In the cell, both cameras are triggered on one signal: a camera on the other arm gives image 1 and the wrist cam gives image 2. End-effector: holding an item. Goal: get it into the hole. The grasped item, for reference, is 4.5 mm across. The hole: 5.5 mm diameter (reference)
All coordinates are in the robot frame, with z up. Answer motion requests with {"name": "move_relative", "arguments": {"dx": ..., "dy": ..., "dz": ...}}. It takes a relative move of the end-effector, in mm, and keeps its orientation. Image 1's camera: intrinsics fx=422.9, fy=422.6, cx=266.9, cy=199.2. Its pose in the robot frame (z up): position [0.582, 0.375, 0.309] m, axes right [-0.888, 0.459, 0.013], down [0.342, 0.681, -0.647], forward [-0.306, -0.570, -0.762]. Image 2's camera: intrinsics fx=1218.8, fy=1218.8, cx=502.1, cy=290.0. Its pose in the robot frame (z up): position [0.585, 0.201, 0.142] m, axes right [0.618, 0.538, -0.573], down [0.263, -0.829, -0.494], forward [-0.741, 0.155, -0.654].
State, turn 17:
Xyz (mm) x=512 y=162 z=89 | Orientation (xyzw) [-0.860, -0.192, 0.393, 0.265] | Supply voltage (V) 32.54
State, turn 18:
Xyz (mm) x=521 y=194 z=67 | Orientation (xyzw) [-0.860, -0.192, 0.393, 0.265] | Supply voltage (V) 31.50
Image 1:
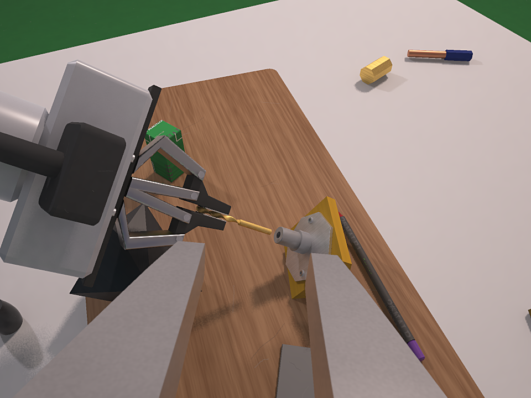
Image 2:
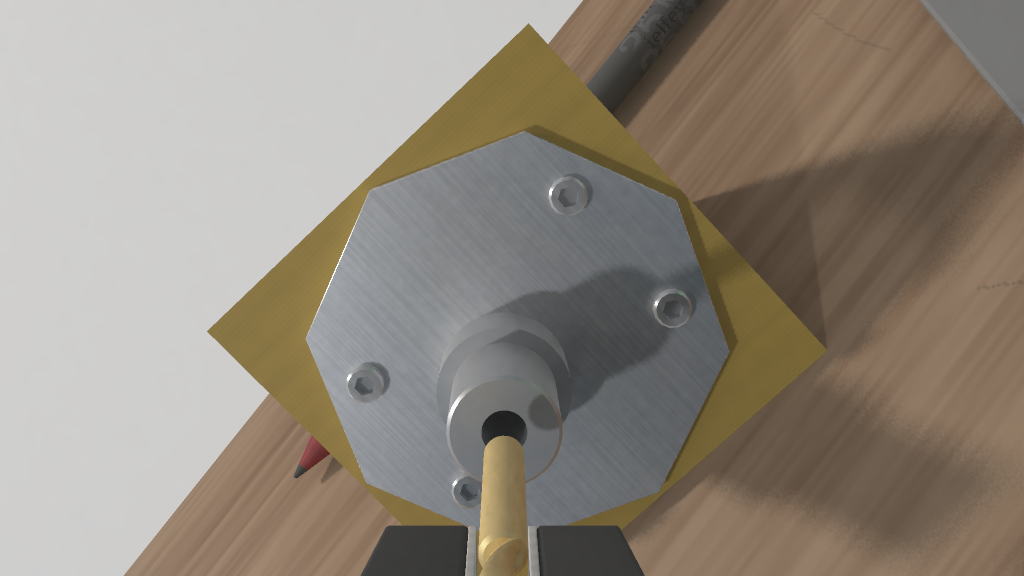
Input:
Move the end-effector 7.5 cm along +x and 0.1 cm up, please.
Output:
{"name": "move_relative", "arguments": {"dx": 75, "dy": 0, "dz": 1}}

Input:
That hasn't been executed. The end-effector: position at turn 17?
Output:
x=512 y=162 z=89

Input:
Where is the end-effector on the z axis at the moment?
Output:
67 mm

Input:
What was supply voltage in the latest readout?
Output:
31.50 V
